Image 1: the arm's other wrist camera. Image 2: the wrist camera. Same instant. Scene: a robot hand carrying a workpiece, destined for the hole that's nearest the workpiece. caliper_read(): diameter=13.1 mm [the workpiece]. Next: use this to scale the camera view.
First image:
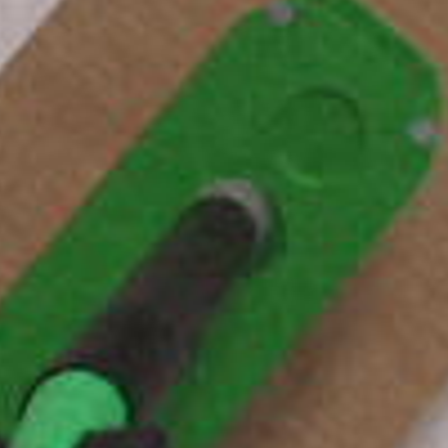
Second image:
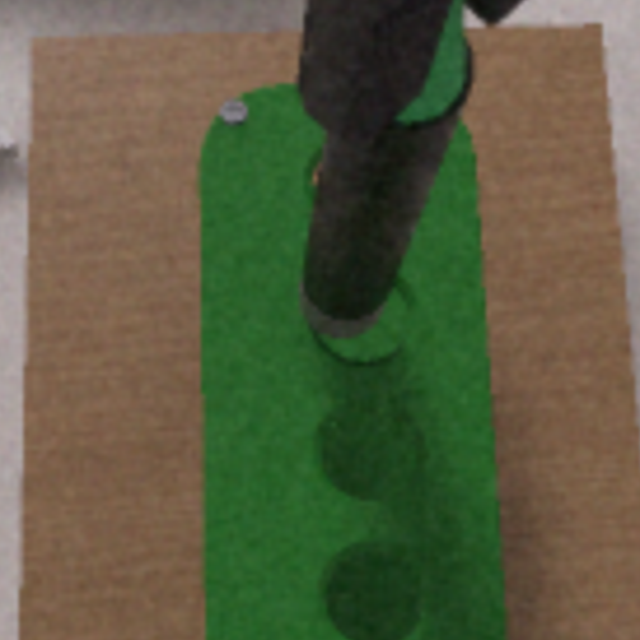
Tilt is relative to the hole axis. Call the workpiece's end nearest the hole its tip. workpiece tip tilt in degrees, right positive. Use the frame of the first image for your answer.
2

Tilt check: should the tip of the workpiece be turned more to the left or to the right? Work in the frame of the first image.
left

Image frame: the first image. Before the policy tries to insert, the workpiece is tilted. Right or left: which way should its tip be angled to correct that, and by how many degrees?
Left, 2 degrees

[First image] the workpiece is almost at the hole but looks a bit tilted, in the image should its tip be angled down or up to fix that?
its tip should be angled down.

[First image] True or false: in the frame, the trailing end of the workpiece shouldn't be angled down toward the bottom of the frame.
True

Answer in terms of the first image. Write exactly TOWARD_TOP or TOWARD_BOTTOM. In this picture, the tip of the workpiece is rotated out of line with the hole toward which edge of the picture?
TOWARD_TOP

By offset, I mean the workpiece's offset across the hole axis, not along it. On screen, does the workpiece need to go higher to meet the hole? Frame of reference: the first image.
No

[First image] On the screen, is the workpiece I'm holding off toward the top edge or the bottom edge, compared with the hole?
top

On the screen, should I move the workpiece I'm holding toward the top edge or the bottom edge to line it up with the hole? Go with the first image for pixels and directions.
bottom
